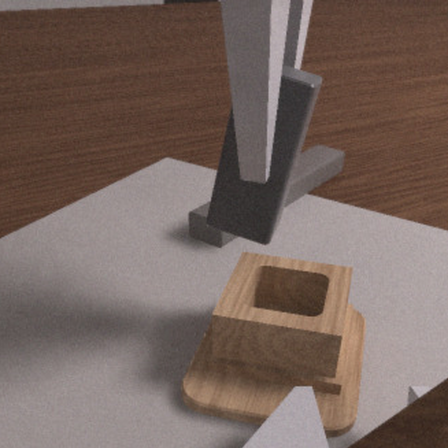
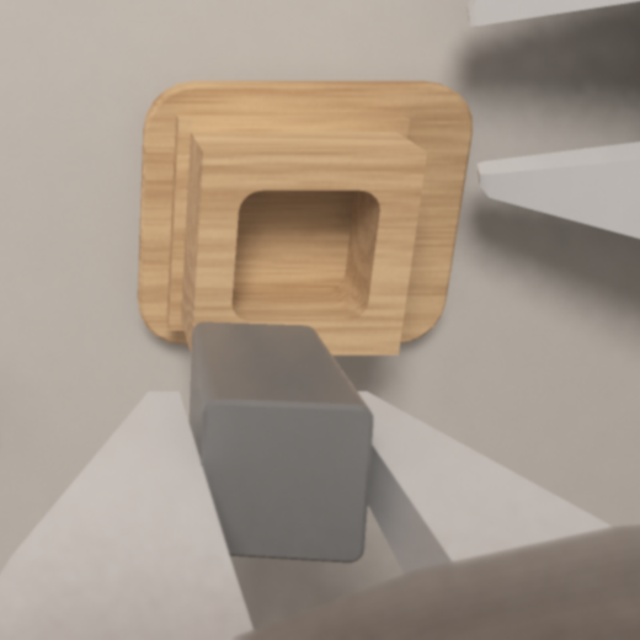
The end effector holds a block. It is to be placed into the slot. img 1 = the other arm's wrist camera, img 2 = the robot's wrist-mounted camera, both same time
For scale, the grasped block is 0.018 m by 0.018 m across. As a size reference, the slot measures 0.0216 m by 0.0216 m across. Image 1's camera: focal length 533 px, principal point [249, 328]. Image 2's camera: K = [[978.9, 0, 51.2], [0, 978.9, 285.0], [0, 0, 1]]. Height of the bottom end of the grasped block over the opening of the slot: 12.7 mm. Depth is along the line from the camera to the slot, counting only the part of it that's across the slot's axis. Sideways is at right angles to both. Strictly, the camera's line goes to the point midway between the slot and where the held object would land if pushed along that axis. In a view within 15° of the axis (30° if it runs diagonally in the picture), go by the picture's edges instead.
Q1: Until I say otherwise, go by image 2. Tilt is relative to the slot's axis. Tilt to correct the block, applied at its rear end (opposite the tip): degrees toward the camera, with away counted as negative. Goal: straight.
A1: -13°
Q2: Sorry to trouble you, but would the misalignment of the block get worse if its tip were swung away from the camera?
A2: Yes
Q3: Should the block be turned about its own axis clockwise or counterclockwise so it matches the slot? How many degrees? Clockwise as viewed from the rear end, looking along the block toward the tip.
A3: 0 degrees
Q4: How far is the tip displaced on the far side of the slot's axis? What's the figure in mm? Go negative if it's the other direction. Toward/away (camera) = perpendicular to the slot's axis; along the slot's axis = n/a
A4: 8.2
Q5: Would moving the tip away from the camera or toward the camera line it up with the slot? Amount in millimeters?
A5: 8.2 mm toward
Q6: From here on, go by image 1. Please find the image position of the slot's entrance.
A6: [287, 289]
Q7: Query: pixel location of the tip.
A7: [243, 224]
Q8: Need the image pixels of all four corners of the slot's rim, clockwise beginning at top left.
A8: [257, 264], [330, 275], [321, 318], [239, 305]
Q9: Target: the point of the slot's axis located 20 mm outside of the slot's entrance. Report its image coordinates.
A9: [293, 223]
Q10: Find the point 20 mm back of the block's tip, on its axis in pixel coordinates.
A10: [261, 154]
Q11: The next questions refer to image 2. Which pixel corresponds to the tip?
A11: [251, 382]
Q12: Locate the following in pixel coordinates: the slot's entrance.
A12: [304, 257]
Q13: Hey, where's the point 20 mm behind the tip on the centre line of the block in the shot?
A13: [265, 424]
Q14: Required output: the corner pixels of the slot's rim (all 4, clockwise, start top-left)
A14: [240, 190], [382, 190], [366, 321], [230, 321]
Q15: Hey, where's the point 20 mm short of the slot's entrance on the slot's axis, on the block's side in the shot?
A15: [340, 307]
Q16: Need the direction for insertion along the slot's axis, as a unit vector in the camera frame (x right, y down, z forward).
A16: [0.00, -0.36, 0.93]
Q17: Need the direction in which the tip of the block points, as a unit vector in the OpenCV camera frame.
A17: [0.11, -0.17, 0.98]
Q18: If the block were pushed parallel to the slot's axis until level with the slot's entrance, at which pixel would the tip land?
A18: [236, 346]
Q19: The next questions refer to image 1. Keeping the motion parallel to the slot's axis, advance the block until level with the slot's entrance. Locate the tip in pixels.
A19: [242, 264]
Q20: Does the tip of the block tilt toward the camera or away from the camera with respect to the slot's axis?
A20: Toward
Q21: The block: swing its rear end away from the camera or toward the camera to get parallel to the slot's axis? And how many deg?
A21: 4 degrees toward
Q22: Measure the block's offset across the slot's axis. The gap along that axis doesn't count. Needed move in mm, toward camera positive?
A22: 12.0 mm
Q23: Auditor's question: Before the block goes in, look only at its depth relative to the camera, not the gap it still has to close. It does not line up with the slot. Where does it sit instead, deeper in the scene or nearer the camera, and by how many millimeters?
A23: Deeper in the scene, 12.0 mm
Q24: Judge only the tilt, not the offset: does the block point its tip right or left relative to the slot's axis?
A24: Left
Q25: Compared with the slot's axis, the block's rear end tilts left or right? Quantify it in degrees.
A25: 12 degrees right
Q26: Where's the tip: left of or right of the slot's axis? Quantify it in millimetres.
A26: 13.2 mm left
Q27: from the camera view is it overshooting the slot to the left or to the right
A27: to the left
